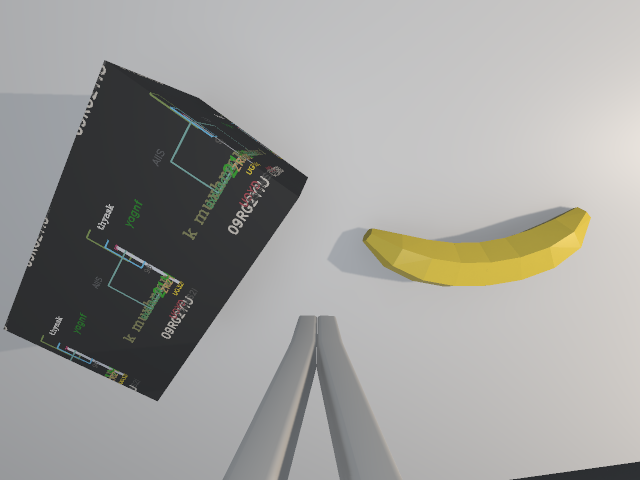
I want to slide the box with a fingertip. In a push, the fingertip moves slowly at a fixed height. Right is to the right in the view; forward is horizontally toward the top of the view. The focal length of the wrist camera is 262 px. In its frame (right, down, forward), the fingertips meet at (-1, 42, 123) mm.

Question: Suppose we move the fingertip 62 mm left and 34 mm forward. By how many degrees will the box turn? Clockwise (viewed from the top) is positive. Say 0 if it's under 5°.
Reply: 0

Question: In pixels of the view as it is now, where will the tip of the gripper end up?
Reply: (173, 264)

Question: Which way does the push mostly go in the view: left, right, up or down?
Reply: left

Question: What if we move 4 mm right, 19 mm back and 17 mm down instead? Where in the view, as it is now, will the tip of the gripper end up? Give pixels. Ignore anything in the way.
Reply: (325, 337)

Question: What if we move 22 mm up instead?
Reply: (316, 366)

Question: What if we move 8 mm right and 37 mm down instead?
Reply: (331, 289)

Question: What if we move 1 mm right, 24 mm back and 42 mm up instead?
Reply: (319, 467)

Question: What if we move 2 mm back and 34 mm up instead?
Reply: (315, 397)

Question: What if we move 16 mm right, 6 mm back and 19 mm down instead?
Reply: (348, 315)

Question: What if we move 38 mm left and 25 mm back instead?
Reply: (241, 370)
